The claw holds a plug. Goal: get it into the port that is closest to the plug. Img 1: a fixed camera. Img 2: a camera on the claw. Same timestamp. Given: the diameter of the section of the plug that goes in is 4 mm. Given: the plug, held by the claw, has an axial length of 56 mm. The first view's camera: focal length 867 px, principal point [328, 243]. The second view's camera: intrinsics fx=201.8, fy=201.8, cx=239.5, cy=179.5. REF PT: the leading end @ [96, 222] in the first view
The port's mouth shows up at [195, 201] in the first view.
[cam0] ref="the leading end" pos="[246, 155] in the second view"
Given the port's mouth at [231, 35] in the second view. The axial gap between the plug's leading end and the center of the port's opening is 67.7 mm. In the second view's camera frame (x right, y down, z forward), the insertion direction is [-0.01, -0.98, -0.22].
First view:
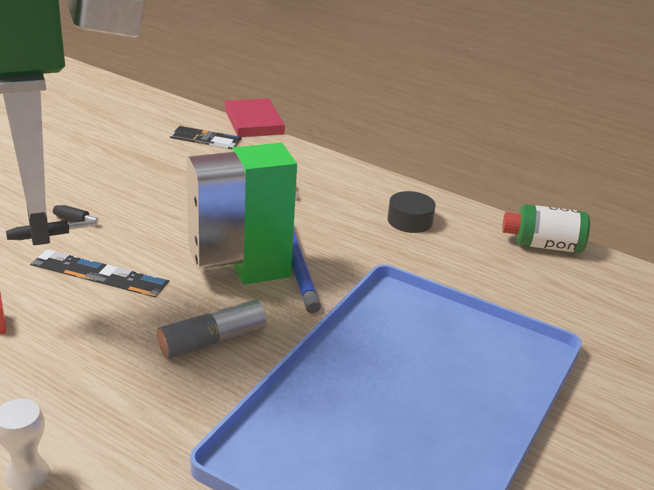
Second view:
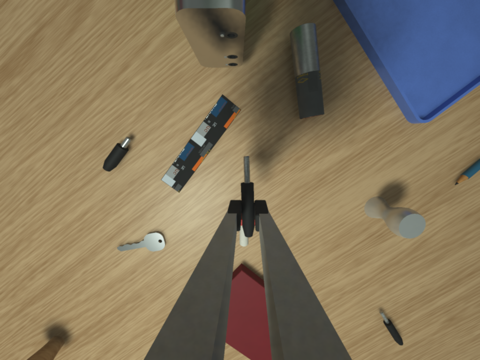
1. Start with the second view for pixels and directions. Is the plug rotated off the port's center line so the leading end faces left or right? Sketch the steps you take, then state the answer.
Leading end at [246, 155]
50 mm back along its center line: [248, 228]
If it were straight, that would be at [246, 228]
The difference has a component of 2.0 px right
At about 1.44 px/mm, that's 2.0 / 1.44 = 1.4 mm
Its back end leans asin(1.4 / 50) = 2° that way, so its leading end points left
Final answer: left
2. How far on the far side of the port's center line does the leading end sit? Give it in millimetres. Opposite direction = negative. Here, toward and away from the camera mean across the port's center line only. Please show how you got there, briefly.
The second view: leading end at [246, 155], port at [231, 35]
The first view: leading end at [96, 222], port at [195, 201]
Let g be the gap along the axis, d the offset away from the second view's camera, and s the offset to the right in the second view
s ≈ 8.6 mm
In the second view it looks 62.8 mm out along the axis: 0.92 g + 0.39 d - 0.01 s = 62.8
In the first view it looks 5.6 mm across the axis (down is positive): 0.86 d + 0.51 s = 5.6
Solving: g = 67.8 mm, d = 1.4 mm
Final answer: 1.4
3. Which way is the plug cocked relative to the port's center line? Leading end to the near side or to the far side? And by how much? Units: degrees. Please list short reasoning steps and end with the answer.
If it were straight, the plug would be seen about 96° from end-on
It's seen about 96° from end-on
Its back end leans 96 - 96 = 0°
Final answer: 0 degrees
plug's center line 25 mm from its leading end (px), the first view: [56, 228]
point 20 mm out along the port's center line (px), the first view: [166, 205]
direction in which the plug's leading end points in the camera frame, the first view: [0.92, -0.15, 0.36]
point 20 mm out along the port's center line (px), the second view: [231, 74]
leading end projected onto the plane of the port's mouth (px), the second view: [246, 36]
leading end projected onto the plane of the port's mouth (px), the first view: [198, 209]
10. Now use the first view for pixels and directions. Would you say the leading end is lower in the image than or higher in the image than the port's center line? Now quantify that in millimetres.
lower, 5.7 mm
